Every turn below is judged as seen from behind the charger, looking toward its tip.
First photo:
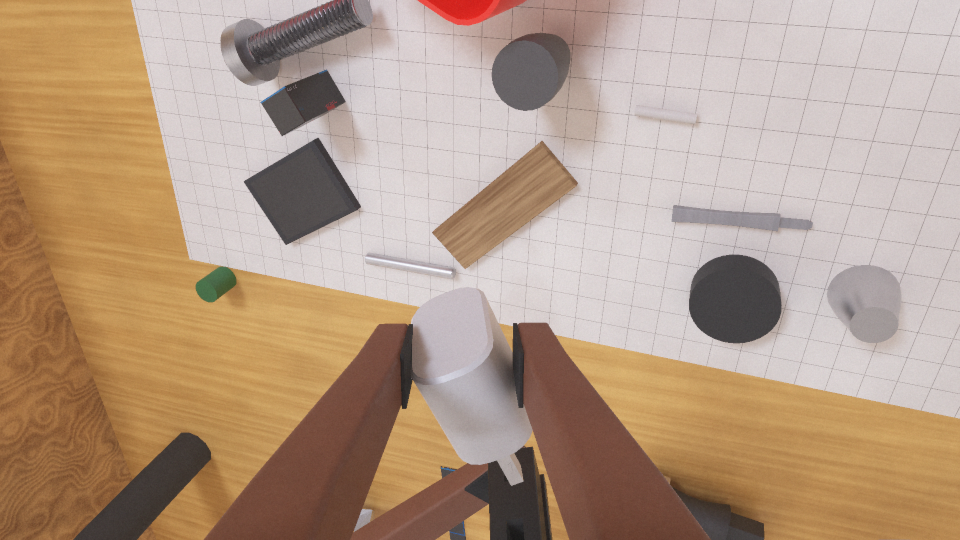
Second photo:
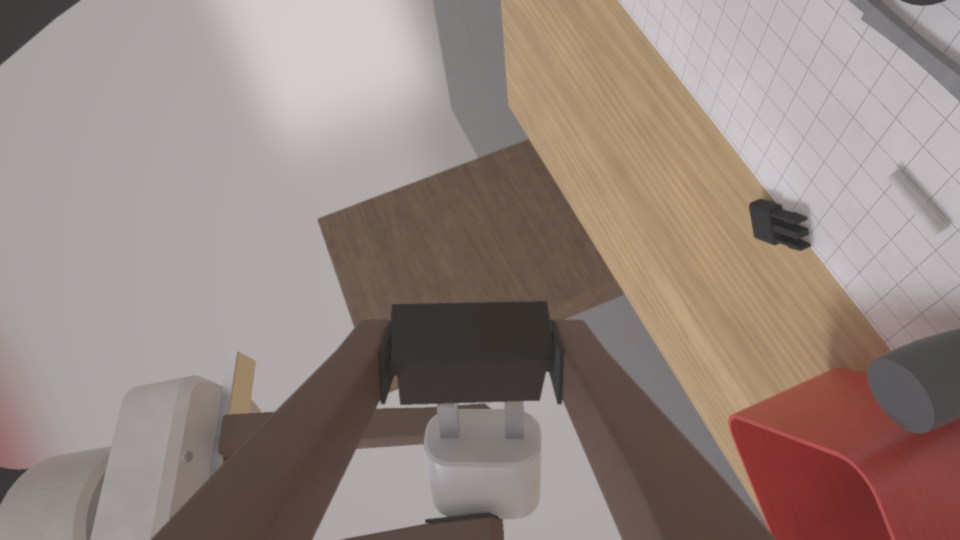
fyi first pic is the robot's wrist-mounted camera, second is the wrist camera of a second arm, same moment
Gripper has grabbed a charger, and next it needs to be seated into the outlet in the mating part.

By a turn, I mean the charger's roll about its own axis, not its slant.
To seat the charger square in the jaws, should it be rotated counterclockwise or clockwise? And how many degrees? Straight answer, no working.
clockwise, 4 degrees
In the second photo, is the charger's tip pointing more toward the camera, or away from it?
toward
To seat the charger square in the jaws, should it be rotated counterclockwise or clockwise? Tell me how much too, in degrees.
clockwise, 4 degrees
